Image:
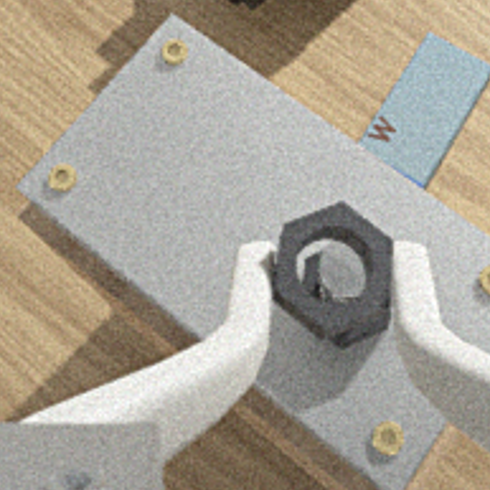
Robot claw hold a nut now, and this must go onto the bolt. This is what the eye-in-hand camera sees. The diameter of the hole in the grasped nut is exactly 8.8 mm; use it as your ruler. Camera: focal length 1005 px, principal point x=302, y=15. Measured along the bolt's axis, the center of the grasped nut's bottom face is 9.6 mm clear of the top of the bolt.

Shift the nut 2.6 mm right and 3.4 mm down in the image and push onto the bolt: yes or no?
No. That move goes the wrong way. Tilt the nut's rear end 7° left, pivoting on its leading end. Move the nut 2.6 mm right and 3.4 mm up in the image. Then push it straight on.

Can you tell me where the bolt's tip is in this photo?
x=348, y=266

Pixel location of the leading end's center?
x=328, y=276

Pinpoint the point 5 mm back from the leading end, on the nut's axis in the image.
x=333, y=267

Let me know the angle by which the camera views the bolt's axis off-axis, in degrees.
13

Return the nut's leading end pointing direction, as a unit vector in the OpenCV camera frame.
[-0.09, 0.44, 0.89]

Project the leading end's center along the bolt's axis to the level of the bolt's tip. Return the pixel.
x=328, y=293

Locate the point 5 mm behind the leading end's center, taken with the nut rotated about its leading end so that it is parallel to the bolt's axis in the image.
x=328, y=267
